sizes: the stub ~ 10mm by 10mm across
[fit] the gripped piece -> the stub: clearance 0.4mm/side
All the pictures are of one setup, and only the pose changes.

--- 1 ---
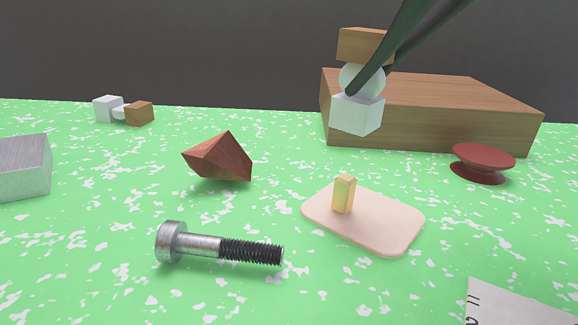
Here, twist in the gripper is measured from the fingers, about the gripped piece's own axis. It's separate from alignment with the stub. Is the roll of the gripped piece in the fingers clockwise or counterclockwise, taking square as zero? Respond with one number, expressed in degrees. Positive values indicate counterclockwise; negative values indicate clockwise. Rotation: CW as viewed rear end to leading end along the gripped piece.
0
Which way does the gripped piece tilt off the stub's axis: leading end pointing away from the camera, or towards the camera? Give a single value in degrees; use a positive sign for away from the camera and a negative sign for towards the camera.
0
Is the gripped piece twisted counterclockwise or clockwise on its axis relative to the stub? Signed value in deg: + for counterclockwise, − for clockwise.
0
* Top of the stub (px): (346, 177)
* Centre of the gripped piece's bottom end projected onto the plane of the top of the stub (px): (346, 177)

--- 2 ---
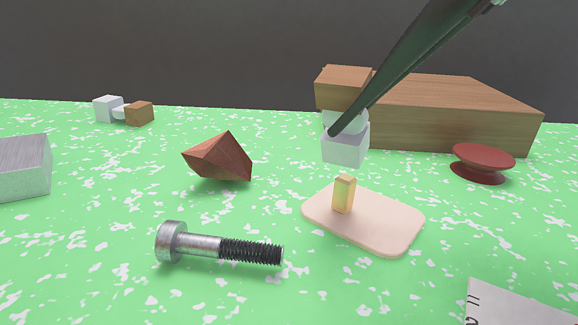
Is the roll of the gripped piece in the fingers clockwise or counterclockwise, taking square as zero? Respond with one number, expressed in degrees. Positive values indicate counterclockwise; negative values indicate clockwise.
5
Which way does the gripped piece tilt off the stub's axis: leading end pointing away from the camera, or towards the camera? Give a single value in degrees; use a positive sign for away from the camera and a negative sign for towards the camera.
18
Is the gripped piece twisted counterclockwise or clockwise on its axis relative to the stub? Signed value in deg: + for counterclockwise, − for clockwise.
12
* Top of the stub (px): (346, 177)
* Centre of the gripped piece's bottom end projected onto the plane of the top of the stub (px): (342, 177)

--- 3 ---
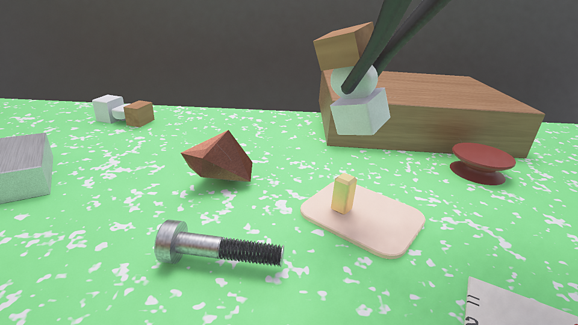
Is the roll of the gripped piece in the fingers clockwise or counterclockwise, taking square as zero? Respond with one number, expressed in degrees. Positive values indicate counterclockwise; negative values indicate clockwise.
-2
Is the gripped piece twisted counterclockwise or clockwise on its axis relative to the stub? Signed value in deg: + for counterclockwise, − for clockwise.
-1
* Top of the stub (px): (346, 177)
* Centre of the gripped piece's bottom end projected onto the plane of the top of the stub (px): (354, 180)

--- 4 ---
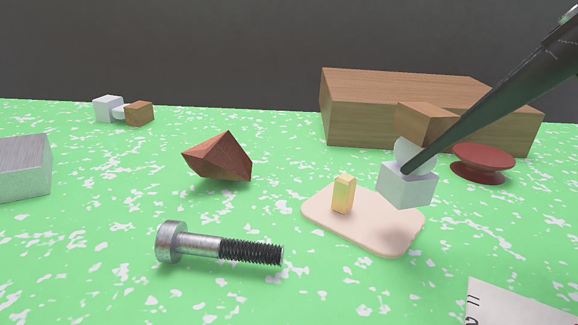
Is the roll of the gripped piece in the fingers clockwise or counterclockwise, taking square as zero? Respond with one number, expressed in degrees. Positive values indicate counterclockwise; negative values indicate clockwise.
-31
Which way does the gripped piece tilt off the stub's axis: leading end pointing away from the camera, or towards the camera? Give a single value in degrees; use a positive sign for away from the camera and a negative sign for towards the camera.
-2
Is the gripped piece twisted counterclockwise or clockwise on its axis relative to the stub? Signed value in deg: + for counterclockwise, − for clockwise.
-31
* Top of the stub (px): (346, 177)
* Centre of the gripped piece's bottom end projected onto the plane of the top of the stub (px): (401, 197)

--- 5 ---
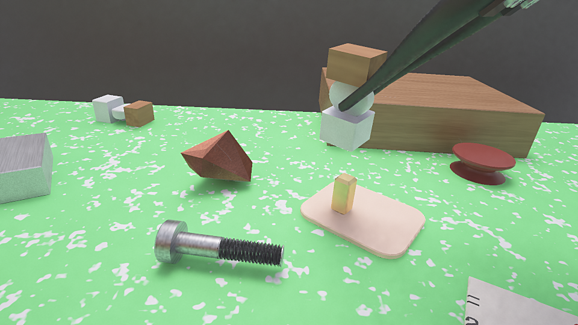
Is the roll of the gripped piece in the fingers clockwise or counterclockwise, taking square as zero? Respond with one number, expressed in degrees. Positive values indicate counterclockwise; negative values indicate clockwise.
0
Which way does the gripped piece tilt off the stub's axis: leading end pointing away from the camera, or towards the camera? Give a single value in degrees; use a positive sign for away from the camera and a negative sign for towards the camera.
5
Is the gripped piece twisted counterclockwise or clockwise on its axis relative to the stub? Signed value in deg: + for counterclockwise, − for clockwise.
-1
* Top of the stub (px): (346, 177)
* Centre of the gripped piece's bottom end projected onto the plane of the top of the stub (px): (339, 173)

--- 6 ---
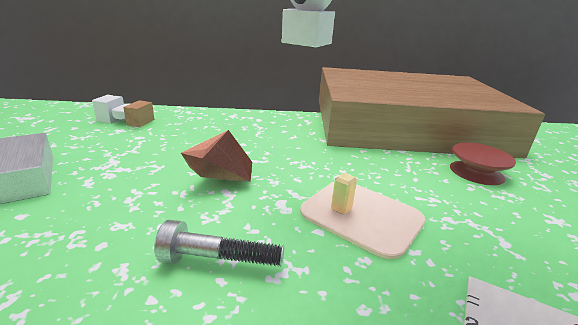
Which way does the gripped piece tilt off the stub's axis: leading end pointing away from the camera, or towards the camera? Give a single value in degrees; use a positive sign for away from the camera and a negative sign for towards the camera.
0
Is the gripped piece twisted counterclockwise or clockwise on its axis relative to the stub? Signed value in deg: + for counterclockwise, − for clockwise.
9
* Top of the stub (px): (346, 177)
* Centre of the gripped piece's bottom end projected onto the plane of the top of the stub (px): (298, 156)

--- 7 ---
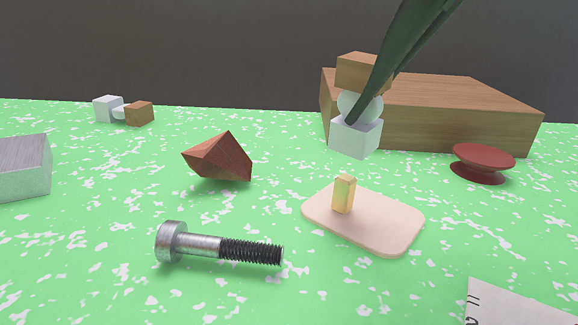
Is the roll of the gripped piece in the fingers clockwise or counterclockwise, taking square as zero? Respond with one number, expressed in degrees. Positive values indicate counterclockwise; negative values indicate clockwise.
-1
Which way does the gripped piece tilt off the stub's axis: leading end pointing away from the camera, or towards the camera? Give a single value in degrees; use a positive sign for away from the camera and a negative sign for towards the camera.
5
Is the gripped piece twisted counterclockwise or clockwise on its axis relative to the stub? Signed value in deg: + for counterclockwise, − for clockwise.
0
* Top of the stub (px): (346, 177)
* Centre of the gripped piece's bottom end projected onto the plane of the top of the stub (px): (348, 178)
